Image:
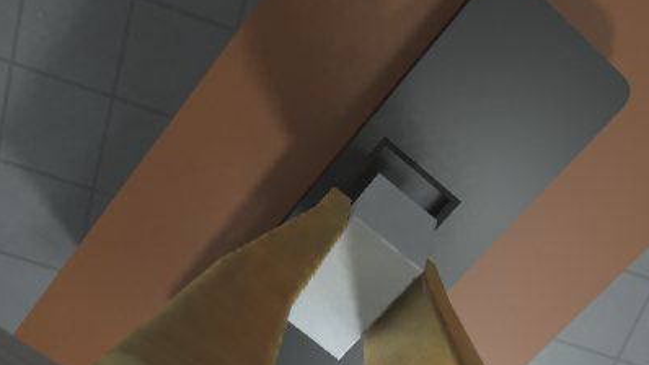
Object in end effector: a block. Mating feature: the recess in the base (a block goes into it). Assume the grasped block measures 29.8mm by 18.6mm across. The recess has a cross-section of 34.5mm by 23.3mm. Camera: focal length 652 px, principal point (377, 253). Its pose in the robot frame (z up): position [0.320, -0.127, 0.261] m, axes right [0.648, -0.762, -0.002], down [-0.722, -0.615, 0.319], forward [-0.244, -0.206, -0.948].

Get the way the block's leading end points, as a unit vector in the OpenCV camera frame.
[0.17, -0.38, 0.91]
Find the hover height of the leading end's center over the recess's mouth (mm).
10.7
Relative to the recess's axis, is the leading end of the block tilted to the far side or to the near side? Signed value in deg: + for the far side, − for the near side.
-4
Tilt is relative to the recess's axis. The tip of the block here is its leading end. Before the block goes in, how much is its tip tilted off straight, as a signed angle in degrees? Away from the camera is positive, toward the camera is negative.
-4°
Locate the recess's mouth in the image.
(376, 222)
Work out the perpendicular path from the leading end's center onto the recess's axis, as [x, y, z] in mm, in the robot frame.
[1.5, -0.2, 0.0]
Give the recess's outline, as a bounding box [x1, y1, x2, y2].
[303, 146, 451, 293]
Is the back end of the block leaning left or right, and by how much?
Left, 10°
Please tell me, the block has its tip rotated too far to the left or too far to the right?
Too far to the right.
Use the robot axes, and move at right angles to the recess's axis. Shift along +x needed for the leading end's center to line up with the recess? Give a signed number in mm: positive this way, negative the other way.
1.5
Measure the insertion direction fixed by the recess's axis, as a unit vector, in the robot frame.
[0.00, 0.00, -1.00]
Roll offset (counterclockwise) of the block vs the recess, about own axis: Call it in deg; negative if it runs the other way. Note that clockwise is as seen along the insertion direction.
2
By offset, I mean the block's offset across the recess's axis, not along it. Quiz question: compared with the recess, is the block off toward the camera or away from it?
Away from it
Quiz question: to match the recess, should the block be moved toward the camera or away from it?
Toward it
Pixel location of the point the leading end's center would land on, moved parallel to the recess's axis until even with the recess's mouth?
(372, 226)
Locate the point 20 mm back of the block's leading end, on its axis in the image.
(356, 268)
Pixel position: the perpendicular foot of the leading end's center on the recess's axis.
(376, 234)
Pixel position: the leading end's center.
(372, 237)
